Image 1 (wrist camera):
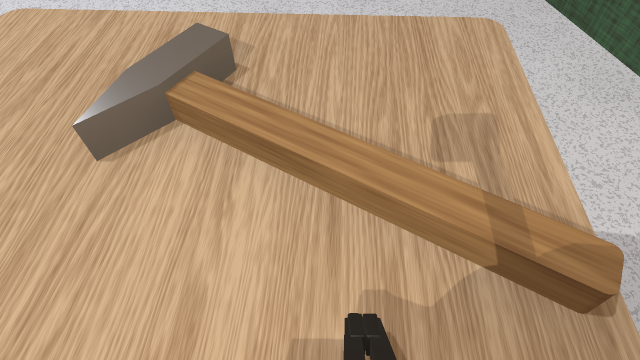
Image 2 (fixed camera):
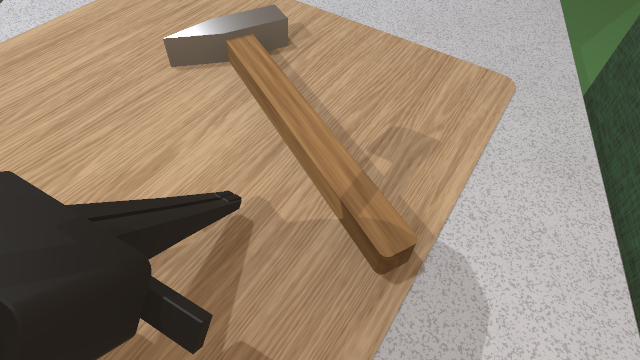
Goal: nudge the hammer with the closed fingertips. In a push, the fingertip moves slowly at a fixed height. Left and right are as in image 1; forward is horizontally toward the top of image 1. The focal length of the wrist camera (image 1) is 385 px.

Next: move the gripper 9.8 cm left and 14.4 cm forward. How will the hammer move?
It slides, and turns counterclockwise by about 15° (seen from above).

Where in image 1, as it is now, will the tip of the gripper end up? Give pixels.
(191, 91)

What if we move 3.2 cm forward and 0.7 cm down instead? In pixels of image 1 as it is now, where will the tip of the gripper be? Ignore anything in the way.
(356, 255)

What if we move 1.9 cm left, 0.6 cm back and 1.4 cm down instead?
(313, 348)

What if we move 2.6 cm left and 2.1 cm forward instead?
(297, 272)

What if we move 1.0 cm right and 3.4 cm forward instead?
(379, 245)
